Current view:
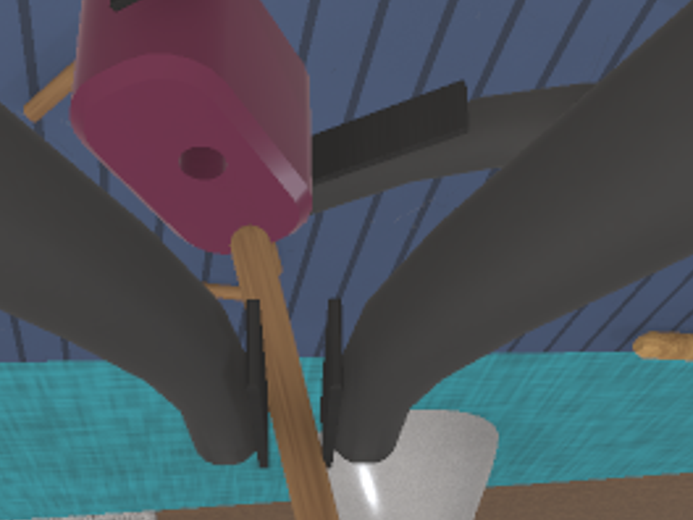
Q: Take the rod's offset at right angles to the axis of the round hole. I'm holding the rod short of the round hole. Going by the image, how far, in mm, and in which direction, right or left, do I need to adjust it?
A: 5.1 mm, left

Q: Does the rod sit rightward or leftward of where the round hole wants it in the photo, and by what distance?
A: Rightward, 5.1 mm

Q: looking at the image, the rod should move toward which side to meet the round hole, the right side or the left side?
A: the left side

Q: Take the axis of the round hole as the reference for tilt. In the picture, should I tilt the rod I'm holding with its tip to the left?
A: No

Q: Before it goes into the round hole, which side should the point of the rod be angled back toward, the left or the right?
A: It should be angled back toward the right.

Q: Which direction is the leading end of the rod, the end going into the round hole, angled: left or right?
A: left

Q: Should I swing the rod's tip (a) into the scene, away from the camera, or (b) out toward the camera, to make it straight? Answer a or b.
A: a

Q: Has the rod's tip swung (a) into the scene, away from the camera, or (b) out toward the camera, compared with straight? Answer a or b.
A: b
